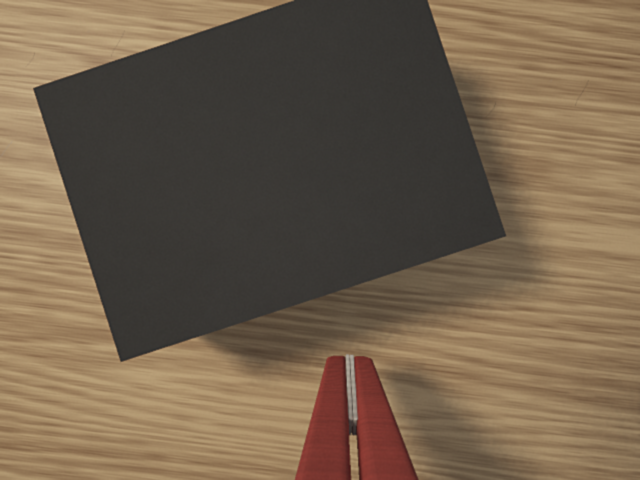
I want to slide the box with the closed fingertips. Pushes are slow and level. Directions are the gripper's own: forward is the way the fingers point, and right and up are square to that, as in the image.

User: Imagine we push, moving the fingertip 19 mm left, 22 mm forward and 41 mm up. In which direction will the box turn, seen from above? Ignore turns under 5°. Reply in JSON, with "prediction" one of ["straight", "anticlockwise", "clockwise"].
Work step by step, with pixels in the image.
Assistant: The push goes from (349, 362) to (301, 237).
In the image, it goes mostly up.
The center of mass is at (277, 175).
The push's line passes through the center of mass.
Pushing up, through the center of mass, slides it with almost no turn.
Answer: {"prediction": "straight"}
